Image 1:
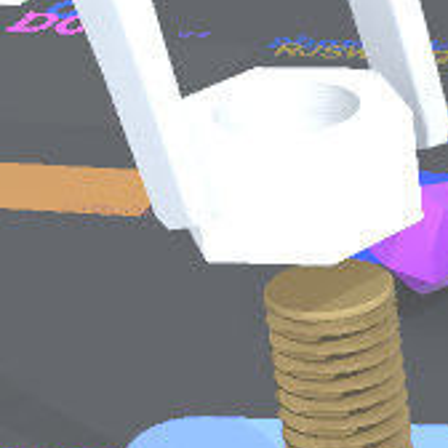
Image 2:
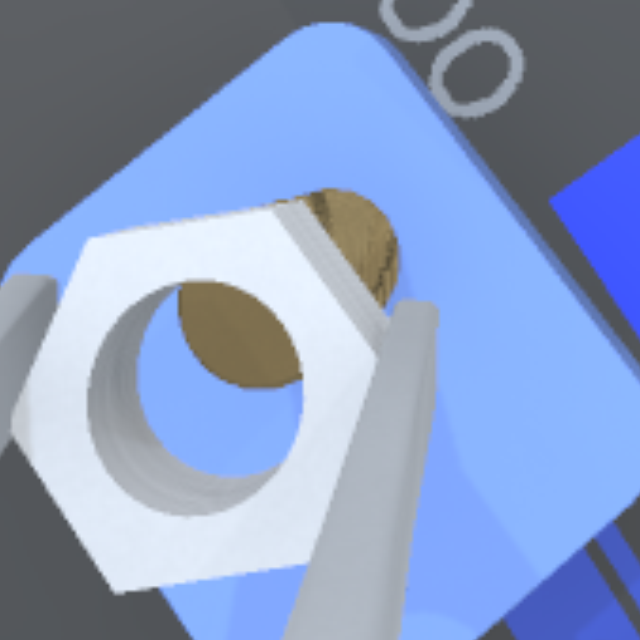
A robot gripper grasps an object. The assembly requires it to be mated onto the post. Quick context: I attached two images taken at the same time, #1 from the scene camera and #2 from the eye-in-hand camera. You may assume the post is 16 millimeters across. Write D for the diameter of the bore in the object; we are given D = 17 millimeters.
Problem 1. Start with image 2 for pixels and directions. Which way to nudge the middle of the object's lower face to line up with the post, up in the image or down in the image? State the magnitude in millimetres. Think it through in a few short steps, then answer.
Leading end at (235, 368), post at (260, 299)
Gap along the axis ≈ 7.0 mm
Pushed straight on, it lands at (253, 356)
Its miss has a component of 57.1 px down in the image
Scale that way ≈ 11.85 px/mm
Offset = 57.1 / 11.85 = 4.8 mm
=> 4.8 mm up

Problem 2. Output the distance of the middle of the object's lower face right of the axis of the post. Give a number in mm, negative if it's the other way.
-0.4

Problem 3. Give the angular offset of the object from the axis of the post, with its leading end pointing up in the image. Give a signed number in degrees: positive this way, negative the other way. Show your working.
Leading end at (235, 368)
10 mm back along its center line: (206, 388)
If it were straight, that would be at (206, 388)
The difference has a component of 0.0 px up in the image
At about 13.58 px/mm, that's 0.0 / 13.58 = 0.0 mm
Its tail end leans asin(0.0 / 10) = 0° that way
=> 0
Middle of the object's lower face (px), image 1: (300, 217)
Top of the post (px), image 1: (328, 284)
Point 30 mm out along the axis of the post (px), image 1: (297, 41)
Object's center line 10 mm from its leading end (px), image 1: (290, 138)
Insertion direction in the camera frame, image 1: [0.04, 0.85, 0.52]
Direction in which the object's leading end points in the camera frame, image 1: [0.04, 0.85, 0.52]
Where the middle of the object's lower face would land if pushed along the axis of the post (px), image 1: (307, 271)
